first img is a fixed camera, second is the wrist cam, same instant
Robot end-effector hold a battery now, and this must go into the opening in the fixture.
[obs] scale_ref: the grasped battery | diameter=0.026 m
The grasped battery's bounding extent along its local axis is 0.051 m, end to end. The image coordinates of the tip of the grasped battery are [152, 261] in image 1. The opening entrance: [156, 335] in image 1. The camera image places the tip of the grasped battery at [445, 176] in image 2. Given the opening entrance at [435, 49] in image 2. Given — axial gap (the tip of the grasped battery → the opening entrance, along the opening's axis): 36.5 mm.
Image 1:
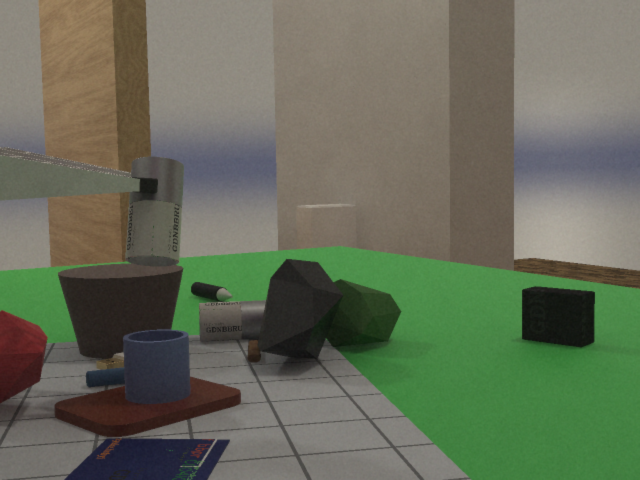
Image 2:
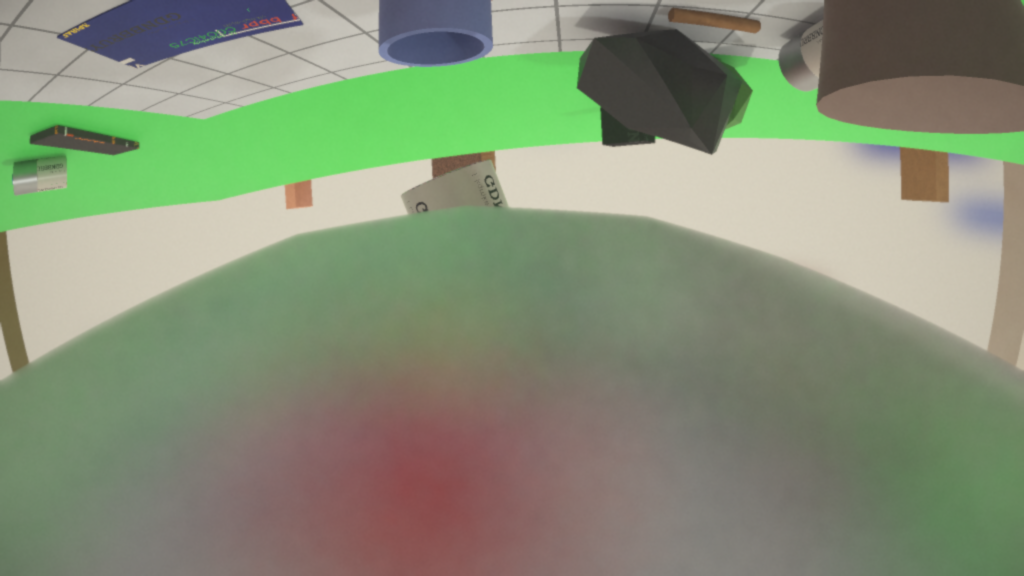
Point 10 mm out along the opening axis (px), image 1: [155, 315]
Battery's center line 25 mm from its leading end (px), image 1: [155, 212]
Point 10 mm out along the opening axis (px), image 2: [436, 82]
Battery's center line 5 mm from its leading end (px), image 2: [451, 193]
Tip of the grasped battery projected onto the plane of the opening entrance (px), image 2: [440, 48]
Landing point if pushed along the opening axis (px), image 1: [155, 335]

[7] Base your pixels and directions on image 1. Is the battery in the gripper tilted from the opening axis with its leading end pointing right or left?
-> Left

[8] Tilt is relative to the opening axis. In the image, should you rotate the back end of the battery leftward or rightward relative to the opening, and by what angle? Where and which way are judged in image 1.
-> Leftward, 5.2°

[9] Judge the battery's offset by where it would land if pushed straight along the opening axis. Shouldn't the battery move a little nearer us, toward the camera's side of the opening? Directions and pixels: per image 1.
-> Yes

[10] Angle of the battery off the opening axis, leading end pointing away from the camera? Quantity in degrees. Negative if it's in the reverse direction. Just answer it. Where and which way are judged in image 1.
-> -17.5

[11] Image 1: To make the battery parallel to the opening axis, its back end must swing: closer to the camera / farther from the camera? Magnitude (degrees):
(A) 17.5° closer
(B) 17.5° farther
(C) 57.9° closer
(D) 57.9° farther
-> A
